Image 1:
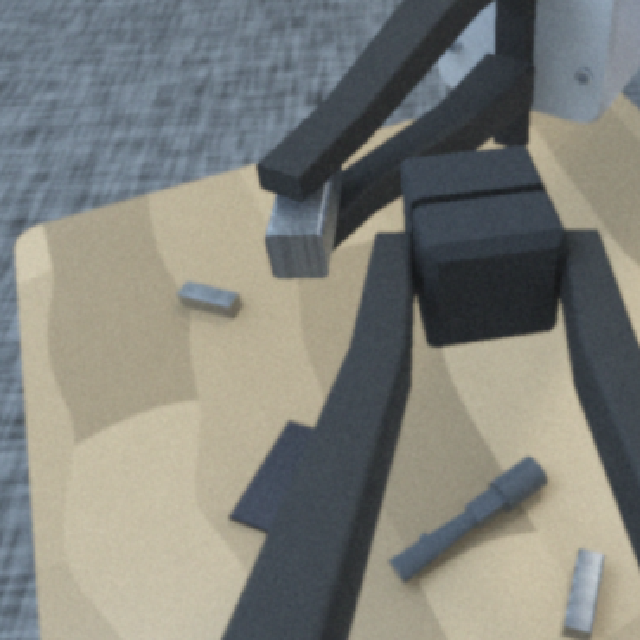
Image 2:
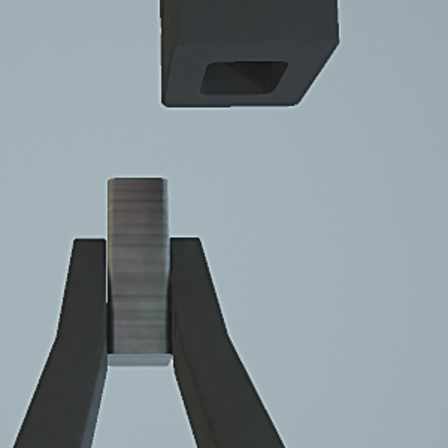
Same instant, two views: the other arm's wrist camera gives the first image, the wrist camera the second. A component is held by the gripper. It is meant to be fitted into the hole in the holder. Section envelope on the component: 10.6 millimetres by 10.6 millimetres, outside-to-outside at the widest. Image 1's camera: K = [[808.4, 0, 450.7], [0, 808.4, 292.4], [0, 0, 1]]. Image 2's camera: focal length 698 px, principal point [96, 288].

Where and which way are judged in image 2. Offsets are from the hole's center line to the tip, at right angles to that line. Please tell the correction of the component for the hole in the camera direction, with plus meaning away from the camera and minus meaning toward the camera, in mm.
-28.2 mm

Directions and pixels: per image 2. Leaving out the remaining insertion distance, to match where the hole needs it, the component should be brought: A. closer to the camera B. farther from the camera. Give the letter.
A

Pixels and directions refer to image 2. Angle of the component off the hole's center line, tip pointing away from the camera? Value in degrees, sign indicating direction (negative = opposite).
+10

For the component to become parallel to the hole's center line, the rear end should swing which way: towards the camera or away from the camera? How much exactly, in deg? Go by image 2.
10 degrees away

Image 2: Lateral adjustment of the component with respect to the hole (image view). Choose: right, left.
Right

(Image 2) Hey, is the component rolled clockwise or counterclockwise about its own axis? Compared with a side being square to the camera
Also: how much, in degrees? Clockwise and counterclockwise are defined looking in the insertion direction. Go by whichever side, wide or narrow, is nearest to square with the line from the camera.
3 degrees clockwise

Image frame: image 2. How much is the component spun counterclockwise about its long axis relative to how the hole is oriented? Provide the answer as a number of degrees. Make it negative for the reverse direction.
-1
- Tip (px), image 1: [297, 257]
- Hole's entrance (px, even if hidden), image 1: [464, 203]
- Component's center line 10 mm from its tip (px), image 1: [303, 223]
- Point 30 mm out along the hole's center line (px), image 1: [434, 112]
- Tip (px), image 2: [136, 191]
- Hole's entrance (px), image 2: [241, 78]
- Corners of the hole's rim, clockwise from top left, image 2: [207, 61], [291, 60], [272, 94], [198, 95]
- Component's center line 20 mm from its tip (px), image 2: [137, 297]
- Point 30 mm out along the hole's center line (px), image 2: [248, 292]
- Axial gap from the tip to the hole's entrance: 7.8 mm
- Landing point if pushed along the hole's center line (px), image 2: [136, 149]
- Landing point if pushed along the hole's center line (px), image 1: [299, 285]

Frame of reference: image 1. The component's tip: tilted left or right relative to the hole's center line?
Left

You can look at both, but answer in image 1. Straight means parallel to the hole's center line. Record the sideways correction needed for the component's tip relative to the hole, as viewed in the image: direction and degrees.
Right, 10°
